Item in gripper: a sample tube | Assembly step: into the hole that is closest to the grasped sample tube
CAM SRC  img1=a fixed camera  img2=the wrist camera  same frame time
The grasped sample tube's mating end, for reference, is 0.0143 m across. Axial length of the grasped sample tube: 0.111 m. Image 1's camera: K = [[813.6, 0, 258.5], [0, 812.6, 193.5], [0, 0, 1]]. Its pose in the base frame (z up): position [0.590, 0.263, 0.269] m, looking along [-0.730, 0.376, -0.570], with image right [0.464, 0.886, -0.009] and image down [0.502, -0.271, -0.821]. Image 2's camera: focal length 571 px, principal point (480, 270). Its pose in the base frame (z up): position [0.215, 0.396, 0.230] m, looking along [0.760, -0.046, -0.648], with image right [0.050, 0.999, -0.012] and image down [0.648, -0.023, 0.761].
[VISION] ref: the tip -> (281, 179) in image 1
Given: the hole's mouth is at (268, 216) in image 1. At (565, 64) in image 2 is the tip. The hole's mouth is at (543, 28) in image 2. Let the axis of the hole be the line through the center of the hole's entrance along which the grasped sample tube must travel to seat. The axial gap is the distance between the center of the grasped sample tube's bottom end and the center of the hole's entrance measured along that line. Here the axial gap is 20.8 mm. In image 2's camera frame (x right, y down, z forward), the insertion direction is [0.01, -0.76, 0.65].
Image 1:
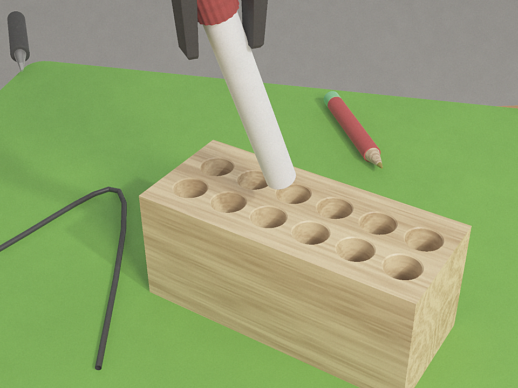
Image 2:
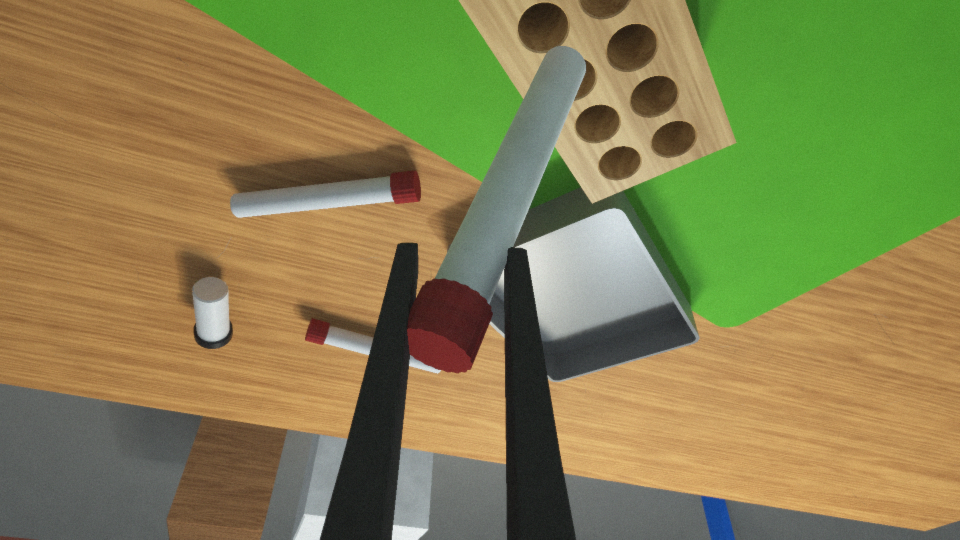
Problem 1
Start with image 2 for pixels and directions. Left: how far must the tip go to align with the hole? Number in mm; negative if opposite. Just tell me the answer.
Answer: +5.6
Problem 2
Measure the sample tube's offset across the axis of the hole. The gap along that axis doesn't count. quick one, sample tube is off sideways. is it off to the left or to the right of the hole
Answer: to the right
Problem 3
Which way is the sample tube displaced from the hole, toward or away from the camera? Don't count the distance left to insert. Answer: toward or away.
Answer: away
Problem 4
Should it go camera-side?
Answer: Yes.
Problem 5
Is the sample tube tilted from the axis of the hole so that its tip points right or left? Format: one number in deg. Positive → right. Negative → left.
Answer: +20
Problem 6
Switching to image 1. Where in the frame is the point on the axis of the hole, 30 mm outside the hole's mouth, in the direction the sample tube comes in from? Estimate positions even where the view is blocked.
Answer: (268, 164)
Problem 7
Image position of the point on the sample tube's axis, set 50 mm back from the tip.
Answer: (251, 101)
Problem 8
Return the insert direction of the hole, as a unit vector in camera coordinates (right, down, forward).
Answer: [0.01, 0.82, 0.57]
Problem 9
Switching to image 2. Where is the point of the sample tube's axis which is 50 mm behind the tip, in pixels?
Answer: (518, 166)
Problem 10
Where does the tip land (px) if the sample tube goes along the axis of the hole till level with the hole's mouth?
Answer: (560, 32)
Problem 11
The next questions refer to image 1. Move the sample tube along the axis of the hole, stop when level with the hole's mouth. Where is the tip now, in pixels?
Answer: (281, 215)
